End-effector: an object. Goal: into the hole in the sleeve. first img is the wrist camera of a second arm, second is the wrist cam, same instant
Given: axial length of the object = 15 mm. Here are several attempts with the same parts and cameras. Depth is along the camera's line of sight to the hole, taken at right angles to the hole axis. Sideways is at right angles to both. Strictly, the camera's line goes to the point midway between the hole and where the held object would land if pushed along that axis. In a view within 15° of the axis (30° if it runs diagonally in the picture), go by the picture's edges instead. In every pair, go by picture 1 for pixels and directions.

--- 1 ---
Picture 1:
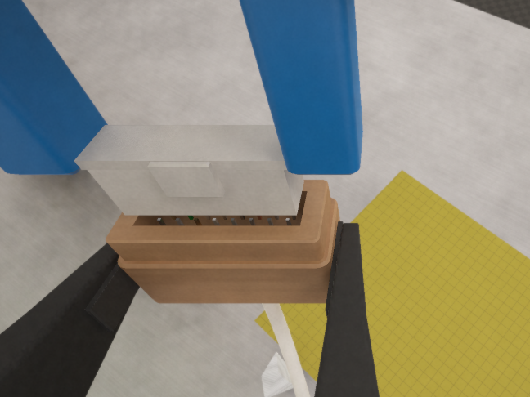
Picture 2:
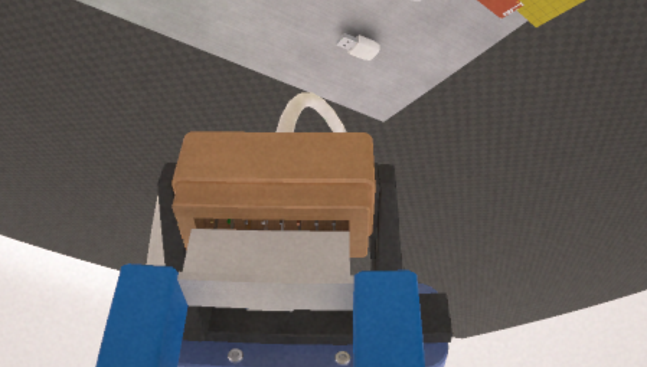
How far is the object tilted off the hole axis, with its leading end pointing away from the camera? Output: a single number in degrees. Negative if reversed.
0

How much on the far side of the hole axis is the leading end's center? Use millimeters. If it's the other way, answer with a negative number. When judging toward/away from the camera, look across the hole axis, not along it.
0.0

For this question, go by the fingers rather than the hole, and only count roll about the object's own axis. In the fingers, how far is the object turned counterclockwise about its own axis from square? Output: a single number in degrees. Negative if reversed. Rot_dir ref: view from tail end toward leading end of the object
0

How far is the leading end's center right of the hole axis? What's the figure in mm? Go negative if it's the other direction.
0.0
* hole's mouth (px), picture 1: (223,207)
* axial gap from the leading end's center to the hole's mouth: 2.9 mm

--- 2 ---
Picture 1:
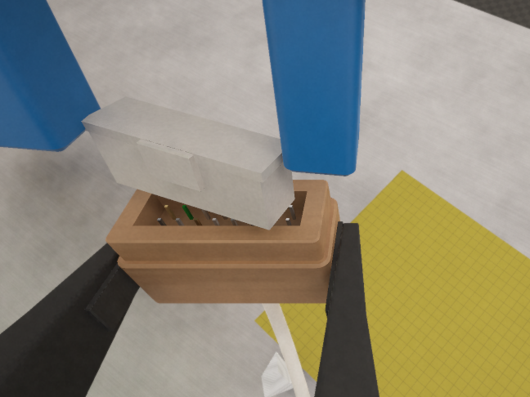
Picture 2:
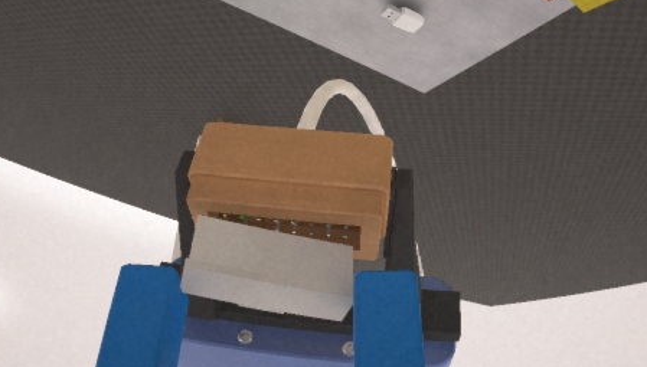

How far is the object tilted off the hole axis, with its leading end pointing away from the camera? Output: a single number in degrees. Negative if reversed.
0

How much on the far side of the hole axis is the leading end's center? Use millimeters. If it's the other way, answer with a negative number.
+1.8

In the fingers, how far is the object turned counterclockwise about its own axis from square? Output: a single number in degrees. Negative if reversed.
-18

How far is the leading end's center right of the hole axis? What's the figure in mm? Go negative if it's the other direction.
-1.4
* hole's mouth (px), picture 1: (223,207)
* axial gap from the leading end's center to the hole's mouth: 4.1 mm

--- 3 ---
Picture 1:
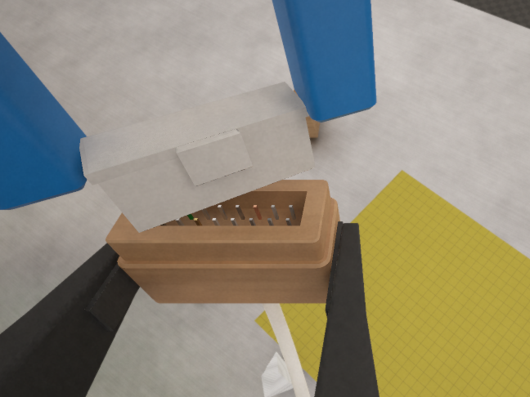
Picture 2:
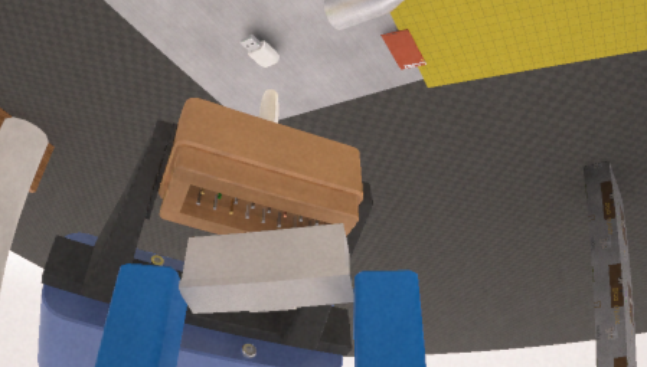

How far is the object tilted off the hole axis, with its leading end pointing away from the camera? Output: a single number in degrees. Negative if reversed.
0

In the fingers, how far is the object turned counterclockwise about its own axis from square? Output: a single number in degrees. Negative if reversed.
+7

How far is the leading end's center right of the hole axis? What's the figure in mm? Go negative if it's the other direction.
+2.9
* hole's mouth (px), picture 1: (223,207)
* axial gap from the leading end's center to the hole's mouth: 6.9 mm

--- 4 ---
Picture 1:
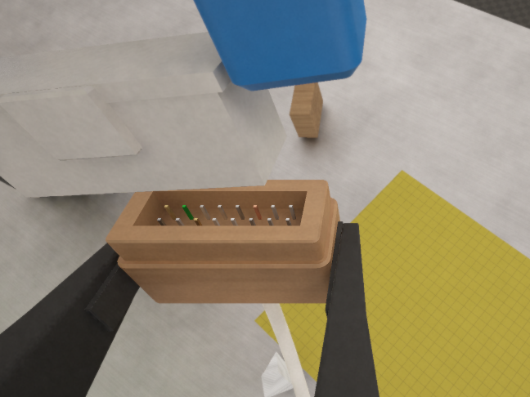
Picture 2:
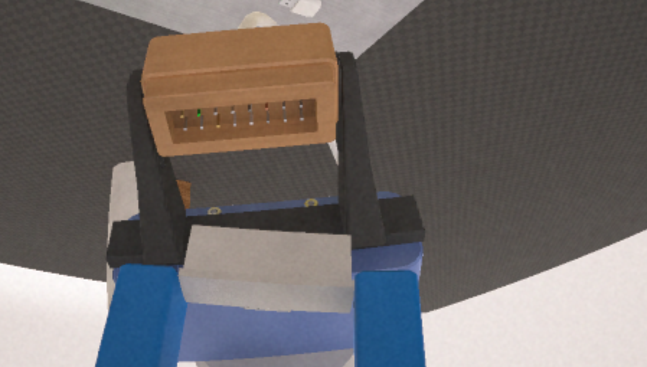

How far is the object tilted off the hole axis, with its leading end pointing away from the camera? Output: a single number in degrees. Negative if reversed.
-5

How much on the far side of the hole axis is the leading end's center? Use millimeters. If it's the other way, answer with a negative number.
-16.4

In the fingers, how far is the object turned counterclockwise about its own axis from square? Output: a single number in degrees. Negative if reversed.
-5

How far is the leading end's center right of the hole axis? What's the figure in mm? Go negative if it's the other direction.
-6.1
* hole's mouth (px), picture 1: (223,207)
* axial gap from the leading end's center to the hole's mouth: 24.8 mm
